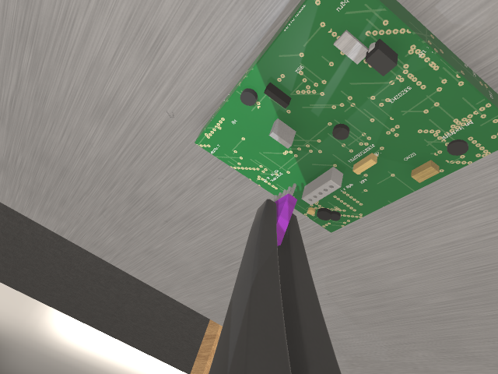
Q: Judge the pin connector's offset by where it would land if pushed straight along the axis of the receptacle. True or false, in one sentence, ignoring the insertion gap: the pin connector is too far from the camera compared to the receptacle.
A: False, it is not too far from the camera.
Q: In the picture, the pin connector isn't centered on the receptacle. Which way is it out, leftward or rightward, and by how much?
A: Leftward, 15 mm
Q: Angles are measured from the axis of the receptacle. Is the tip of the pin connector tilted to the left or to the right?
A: The tip is tilted to the right.
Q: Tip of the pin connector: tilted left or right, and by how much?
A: Right by 4°
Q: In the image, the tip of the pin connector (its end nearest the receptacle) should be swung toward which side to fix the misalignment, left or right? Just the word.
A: left
